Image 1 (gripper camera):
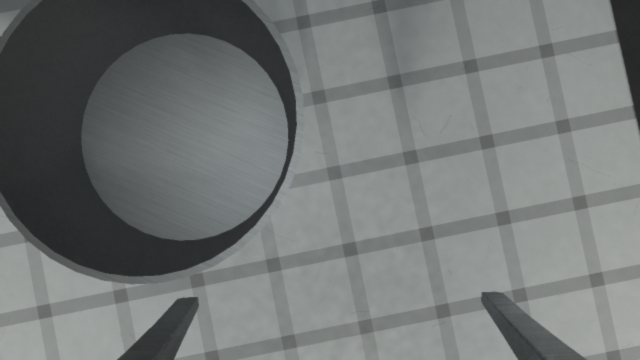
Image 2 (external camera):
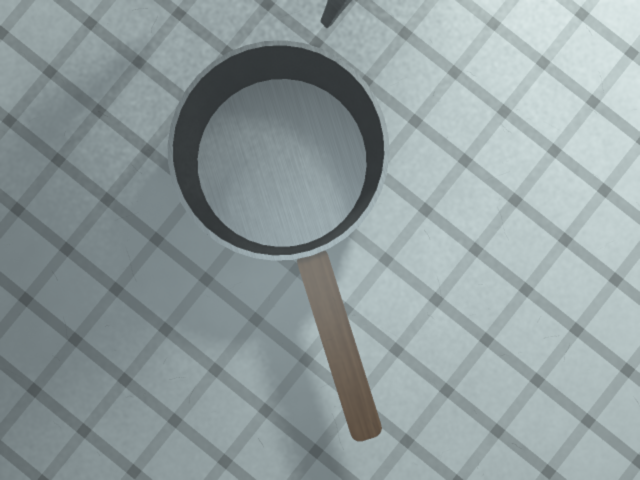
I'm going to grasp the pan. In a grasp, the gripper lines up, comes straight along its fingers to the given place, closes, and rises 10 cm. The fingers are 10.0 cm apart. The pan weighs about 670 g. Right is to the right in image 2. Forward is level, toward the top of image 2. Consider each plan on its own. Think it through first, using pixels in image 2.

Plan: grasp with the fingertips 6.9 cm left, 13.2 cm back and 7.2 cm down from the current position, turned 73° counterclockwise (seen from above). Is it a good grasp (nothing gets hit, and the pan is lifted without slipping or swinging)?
Open fingertips: (115, 207) and (243, 150)
Their height above the table: 3.9 cm
Way in: clear.
The fingers overlap it by 2.9 cm from their tips.
Width at the pads: 0.6 cm
Once gripped, the pads press on it about 10° from head-on.
Weight: about 670 g
Center of mass: (284, 168)
That's more twist than the pads can resist.
Answer: No.

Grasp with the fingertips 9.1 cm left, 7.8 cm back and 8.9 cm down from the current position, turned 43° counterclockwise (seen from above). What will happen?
Open fingertips: (86, 102) and (221, 115)
Their height above the table: 2.1 cm
Way in: clear.
The fingers overlap it by 4.7 cm from their tips.
Width at the pads: 0.9 cm
Once gripped, the pads press on it about 5° from head-on.
Weight: about 670 g
Center of mass: (284, 168)
That's more twist than the pads can resist.
Answer: It swings in the fingers, since they grip too far from its center of mass.
